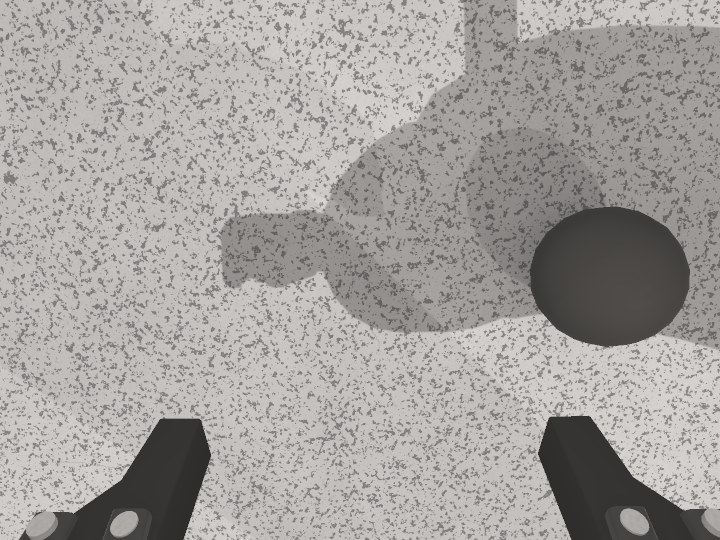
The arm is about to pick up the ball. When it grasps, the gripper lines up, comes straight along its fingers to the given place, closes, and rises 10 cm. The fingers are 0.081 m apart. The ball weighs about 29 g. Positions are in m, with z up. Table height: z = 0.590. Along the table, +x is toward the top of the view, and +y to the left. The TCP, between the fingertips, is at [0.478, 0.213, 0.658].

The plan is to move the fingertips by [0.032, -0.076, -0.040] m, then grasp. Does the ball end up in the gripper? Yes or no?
Yes

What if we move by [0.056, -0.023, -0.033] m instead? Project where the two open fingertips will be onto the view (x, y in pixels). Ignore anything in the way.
[313, 198] and [593, 196]

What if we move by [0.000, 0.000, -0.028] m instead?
[238, 385] and [506, 384]
